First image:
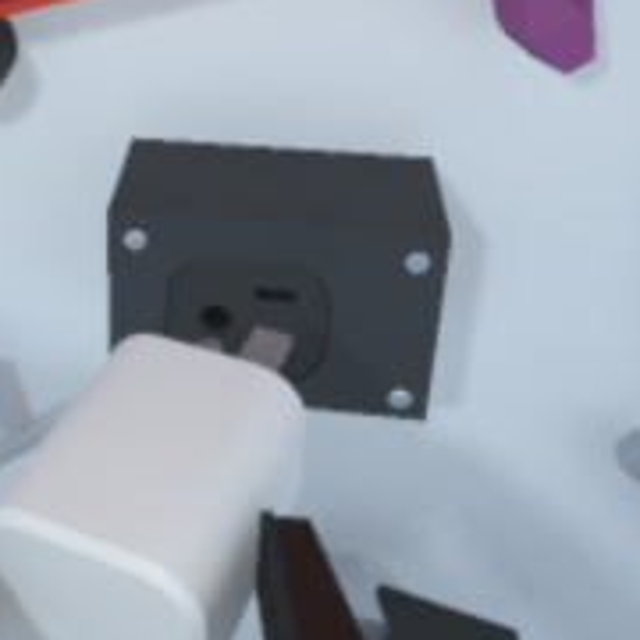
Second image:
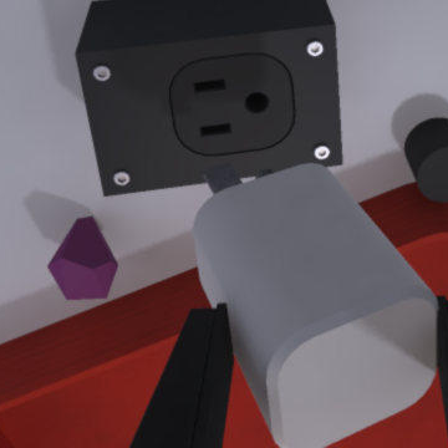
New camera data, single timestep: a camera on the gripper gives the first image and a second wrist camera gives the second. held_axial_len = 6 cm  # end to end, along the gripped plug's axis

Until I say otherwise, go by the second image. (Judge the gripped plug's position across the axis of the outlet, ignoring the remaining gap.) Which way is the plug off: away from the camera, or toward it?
away
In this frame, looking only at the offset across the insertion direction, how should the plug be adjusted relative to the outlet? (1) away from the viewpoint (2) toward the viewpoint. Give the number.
2
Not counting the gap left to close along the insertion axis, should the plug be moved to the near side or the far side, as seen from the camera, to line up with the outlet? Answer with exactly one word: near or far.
near
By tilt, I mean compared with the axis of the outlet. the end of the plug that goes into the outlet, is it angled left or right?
left
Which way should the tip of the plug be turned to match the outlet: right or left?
Right
